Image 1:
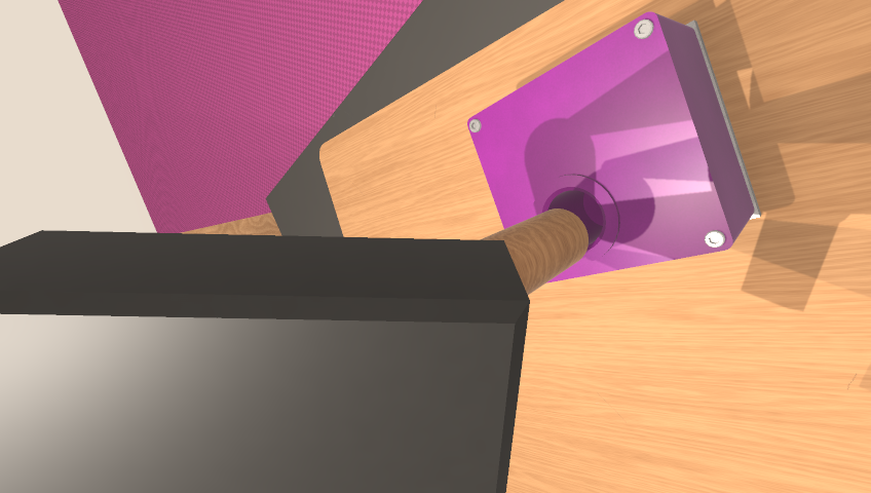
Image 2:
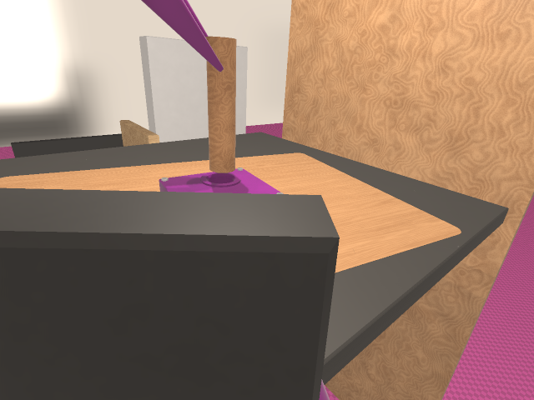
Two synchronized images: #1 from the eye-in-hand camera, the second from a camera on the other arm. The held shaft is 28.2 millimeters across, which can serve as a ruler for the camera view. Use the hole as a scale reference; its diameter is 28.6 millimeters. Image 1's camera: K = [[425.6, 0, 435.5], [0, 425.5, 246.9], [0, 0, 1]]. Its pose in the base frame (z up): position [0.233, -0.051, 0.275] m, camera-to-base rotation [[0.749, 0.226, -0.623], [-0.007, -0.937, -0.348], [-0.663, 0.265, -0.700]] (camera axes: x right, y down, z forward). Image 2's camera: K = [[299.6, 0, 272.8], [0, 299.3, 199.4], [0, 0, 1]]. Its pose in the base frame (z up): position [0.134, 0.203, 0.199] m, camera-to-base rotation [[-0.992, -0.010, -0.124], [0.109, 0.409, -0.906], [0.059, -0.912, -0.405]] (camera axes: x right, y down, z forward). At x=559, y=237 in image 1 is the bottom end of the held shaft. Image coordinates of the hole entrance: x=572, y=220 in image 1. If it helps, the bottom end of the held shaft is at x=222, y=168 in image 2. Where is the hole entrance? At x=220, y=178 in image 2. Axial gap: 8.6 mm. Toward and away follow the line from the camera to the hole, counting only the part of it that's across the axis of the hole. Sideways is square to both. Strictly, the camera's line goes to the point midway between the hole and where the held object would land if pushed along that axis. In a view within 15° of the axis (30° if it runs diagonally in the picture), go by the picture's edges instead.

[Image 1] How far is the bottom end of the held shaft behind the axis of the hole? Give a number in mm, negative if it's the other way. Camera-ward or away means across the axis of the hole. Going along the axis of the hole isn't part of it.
5.5
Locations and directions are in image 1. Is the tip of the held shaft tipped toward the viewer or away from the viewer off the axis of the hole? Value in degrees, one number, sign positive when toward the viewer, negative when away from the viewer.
0
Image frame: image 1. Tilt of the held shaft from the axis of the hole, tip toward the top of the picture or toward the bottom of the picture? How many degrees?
0°
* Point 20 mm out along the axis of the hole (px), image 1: x=552, y=230
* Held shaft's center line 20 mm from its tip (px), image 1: x=539, y=248
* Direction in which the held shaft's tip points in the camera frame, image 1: [0.66, -0.27, 0.70]
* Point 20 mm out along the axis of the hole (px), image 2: x=220, y=160
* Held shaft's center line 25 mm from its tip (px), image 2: x=222, y=146
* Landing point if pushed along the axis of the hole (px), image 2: x=222, y=176
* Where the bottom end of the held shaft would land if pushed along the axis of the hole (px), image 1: x=567, y=233
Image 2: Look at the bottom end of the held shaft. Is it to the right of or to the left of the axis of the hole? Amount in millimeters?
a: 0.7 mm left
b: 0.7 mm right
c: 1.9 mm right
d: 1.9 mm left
c
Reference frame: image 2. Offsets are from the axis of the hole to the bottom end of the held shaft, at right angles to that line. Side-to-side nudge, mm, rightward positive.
-1.9 mm
